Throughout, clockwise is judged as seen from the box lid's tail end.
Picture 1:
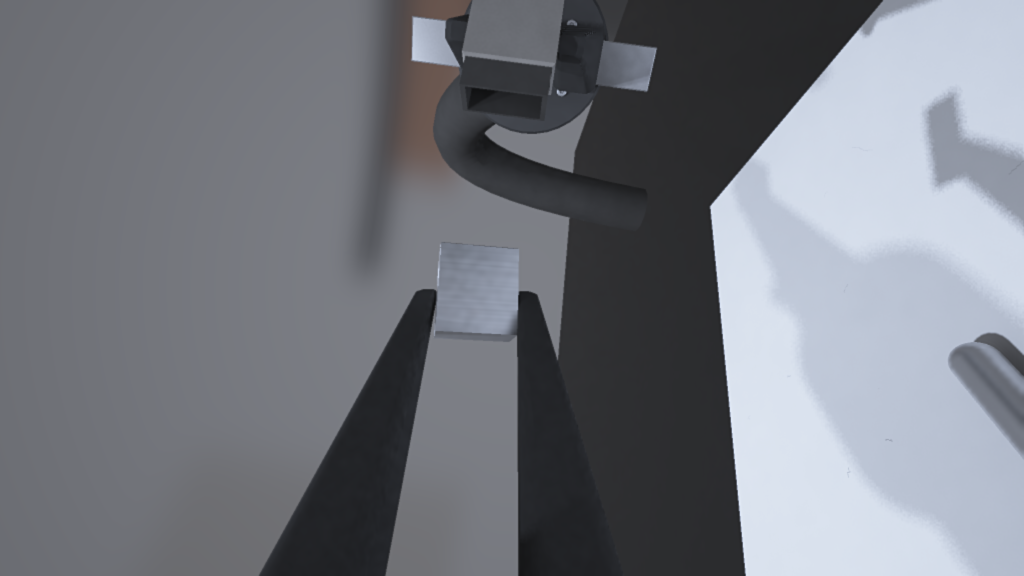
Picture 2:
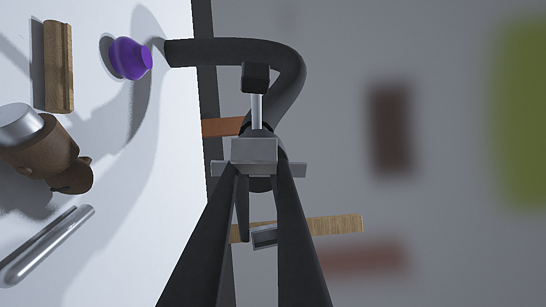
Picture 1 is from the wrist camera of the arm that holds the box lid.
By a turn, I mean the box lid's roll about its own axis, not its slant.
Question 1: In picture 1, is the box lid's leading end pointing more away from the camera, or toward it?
Away
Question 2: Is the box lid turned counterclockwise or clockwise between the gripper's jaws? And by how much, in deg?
Clockwise, 10.1 degrees
